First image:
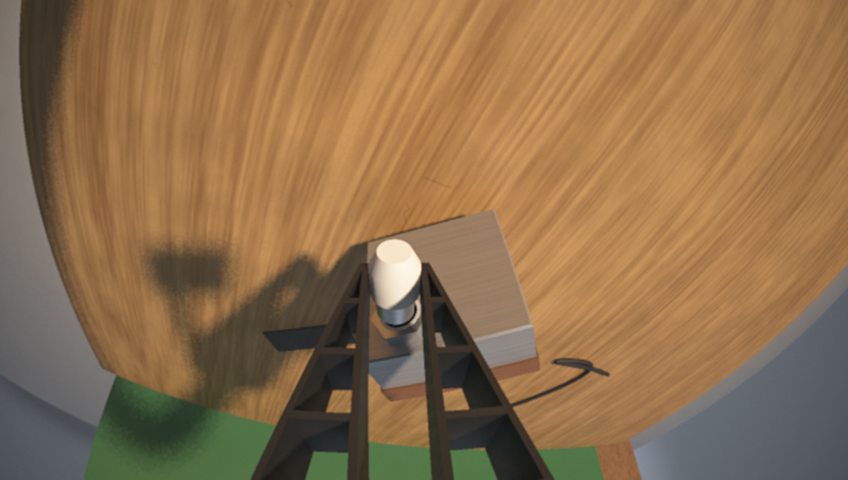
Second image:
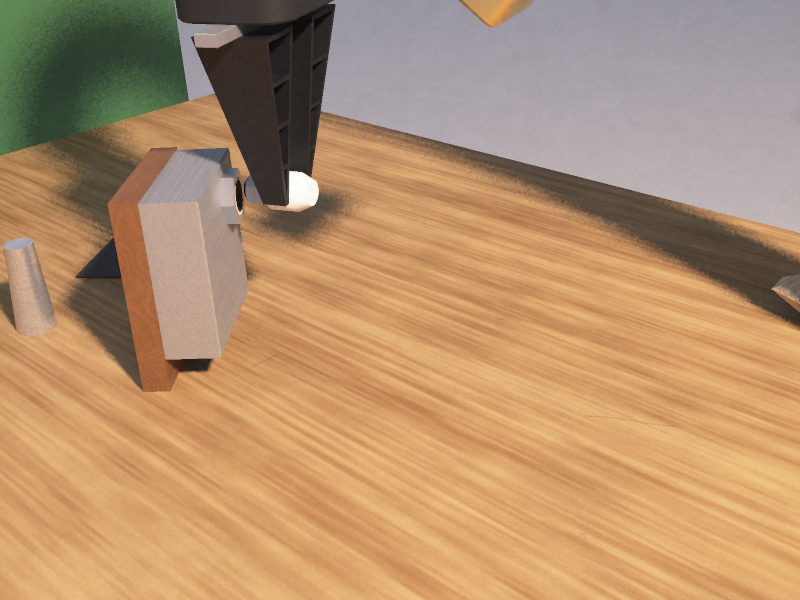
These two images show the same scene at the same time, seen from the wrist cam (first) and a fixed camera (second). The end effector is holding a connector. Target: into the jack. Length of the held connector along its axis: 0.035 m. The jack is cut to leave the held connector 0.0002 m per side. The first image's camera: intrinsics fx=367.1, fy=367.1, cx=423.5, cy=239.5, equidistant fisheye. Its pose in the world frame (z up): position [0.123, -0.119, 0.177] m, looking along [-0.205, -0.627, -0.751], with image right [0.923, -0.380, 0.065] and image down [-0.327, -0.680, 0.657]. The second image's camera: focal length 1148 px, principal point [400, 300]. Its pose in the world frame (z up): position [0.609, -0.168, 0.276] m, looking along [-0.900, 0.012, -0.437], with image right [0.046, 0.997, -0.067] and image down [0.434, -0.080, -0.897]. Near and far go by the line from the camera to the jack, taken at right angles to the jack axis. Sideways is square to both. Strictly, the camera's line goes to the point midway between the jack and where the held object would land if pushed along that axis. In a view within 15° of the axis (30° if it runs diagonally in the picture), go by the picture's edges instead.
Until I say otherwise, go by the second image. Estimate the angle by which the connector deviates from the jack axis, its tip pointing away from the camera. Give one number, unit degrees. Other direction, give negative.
18
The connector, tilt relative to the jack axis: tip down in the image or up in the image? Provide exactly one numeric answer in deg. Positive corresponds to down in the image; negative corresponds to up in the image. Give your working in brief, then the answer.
Tip at [249, 187]
30 mm back along its center line: [303, 192]
If it were straight, that would be at [309, 184]
The difference has a component of 7.0 px down in the image
At about 2.05 px/mm, that's 7.0 / 2.05 = 3.4 mm
Its rear end leans asin(3.4 / 30) = 7° that way, so its tip points up in the image
So: -7
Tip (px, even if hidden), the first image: [395, 312]
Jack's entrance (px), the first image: [399, 312]
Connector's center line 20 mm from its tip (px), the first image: [394, 280]
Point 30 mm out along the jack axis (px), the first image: [374, 267]
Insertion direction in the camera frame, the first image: [0.28, 0.71, 0.65]
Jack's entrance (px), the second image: [239, 195]
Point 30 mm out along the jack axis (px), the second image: [298, 193]
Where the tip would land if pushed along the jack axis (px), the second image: [238, 188]
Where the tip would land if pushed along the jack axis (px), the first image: [399, 320]
